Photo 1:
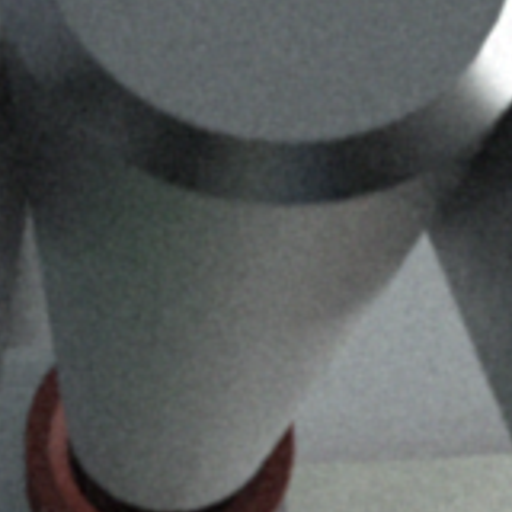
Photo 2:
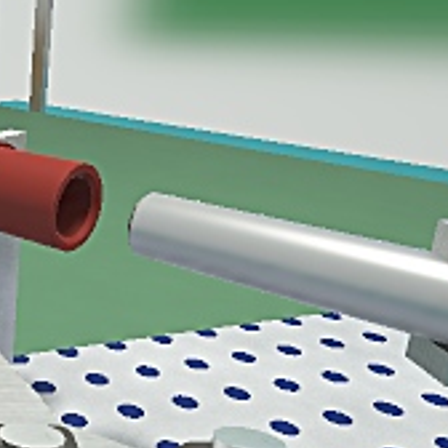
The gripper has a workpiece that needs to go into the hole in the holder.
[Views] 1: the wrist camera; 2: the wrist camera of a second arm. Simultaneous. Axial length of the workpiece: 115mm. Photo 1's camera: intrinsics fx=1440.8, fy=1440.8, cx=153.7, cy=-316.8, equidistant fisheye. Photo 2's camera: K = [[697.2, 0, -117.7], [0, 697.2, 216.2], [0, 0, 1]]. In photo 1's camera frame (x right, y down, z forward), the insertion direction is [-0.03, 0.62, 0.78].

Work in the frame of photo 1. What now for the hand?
It's lined up and straight, so guide it straight in.

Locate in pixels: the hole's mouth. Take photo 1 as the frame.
x=160, y=443

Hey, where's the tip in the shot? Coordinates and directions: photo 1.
x=170, y=412

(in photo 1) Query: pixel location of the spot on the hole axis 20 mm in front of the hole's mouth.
x=165, y=419

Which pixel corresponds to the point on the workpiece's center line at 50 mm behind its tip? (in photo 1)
x=194, y=309

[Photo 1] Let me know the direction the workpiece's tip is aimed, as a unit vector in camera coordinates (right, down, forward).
[-0.03, 0.63, 0.78]

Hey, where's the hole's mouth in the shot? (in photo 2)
x=78, y=208

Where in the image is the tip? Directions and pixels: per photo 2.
x=142, y=223

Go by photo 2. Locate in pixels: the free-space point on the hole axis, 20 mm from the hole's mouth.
x=125, y=219

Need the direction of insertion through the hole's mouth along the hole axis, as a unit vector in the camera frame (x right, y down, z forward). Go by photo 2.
[-0.66, -0.22, 0.71]

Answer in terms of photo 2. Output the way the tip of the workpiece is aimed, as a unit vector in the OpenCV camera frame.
[-0.66, -0.22, 0.72]

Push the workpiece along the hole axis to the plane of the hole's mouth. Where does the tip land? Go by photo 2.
x=78, y=207

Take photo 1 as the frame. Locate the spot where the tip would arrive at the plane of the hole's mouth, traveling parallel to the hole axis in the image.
x=162, y=444
